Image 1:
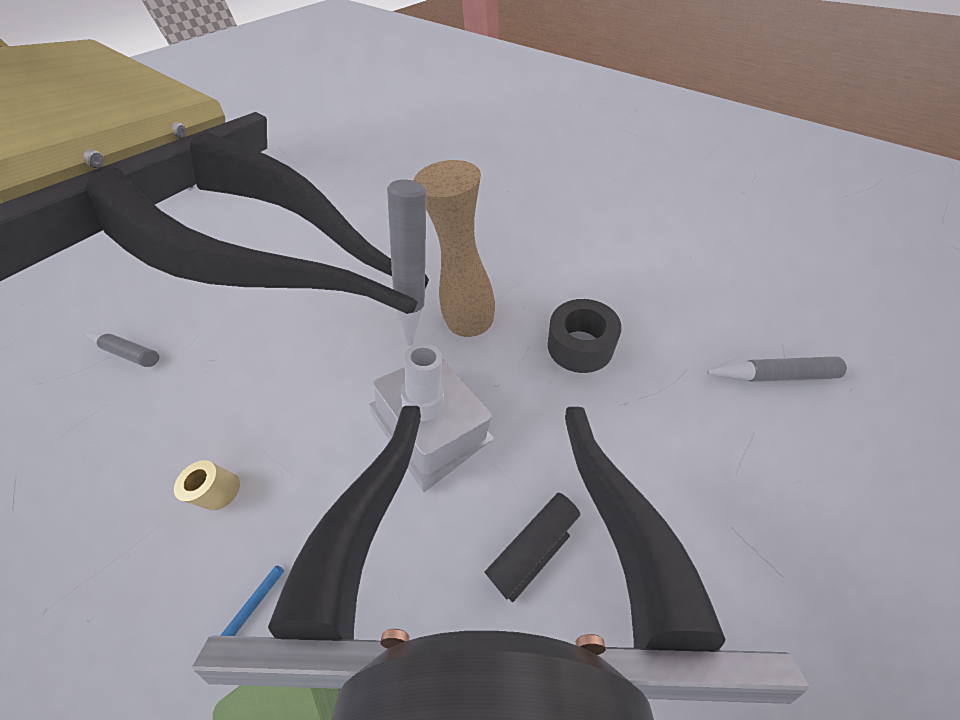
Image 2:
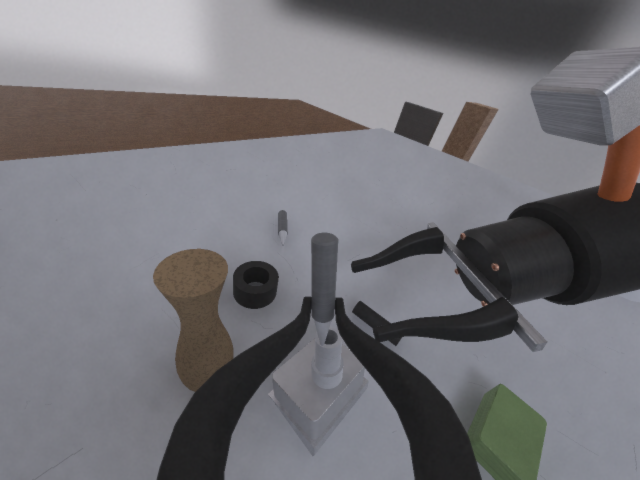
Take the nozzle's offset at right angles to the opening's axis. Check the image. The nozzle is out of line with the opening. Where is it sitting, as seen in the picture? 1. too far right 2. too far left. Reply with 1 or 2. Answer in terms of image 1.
2

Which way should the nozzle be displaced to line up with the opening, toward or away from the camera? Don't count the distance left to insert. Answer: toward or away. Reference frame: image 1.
toward

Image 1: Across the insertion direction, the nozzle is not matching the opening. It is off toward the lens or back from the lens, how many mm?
Back from the lens, 5.8 mm.
